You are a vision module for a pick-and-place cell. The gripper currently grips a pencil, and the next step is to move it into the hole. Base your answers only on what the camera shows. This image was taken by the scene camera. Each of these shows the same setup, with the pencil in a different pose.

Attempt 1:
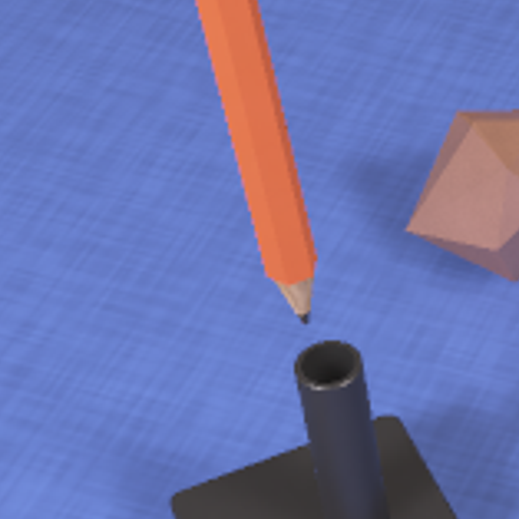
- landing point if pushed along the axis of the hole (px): (316, 376)

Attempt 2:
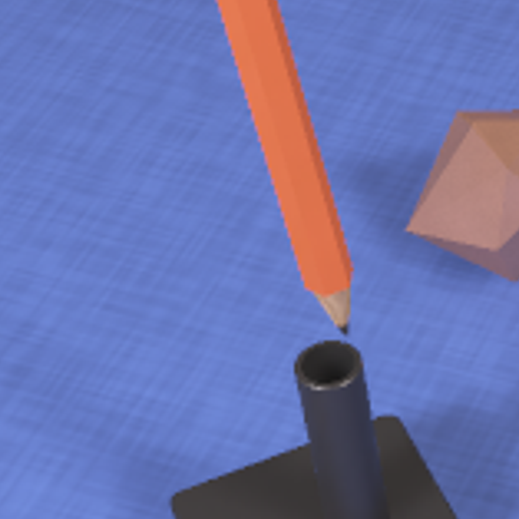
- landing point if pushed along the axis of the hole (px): (346, 337)

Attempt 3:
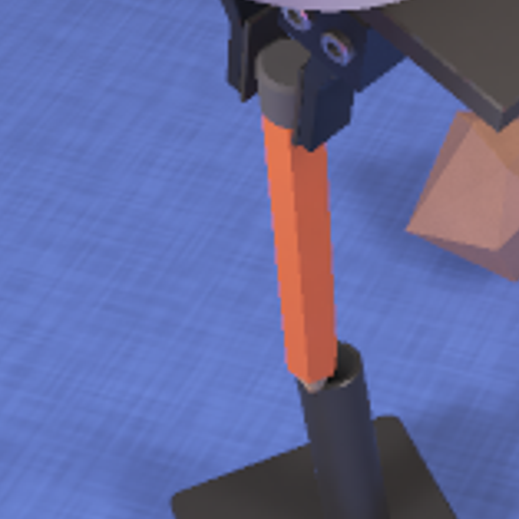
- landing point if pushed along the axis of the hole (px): (315, 394)

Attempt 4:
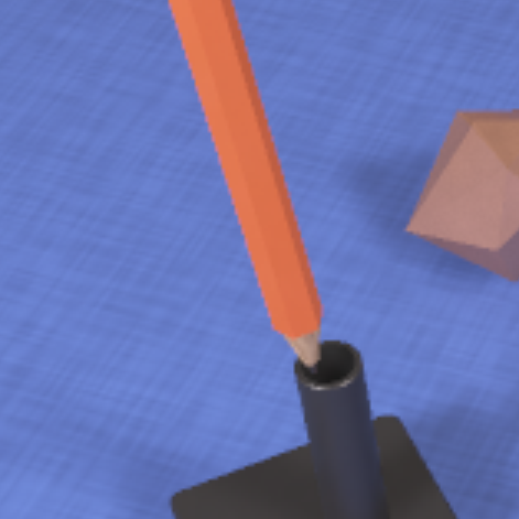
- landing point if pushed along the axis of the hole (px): (315, 373)

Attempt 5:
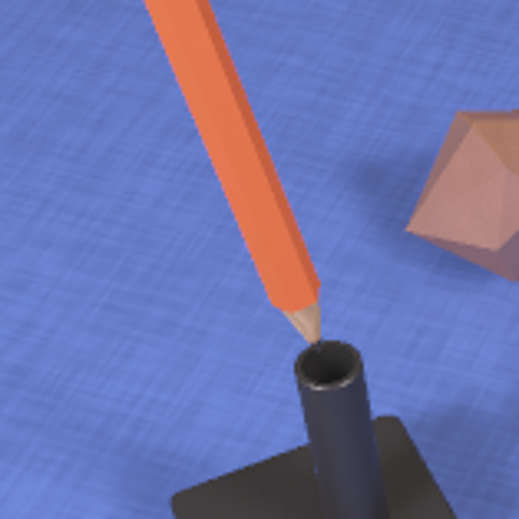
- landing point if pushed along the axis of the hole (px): (322, 367)

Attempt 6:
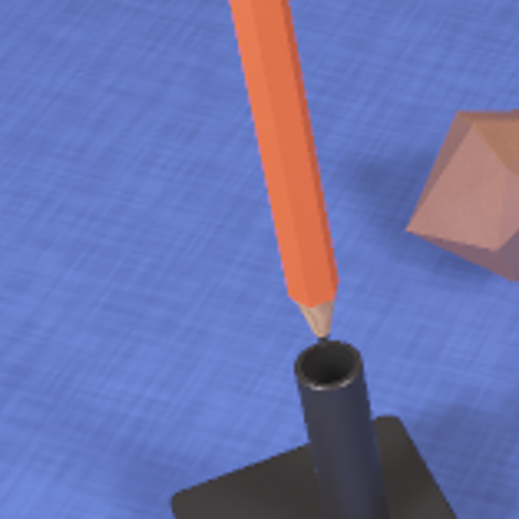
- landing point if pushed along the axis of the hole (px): (328, 363)

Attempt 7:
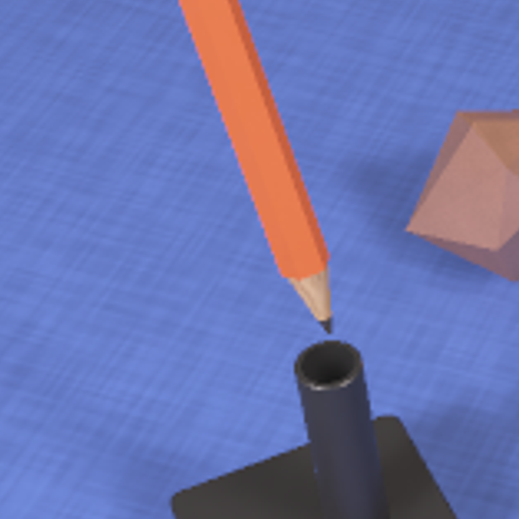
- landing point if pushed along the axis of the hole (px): (334, 358)

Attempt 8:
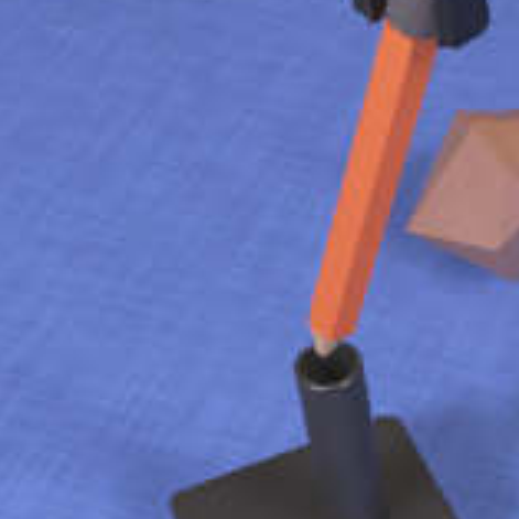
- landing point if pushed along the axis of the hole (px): (323, 367)
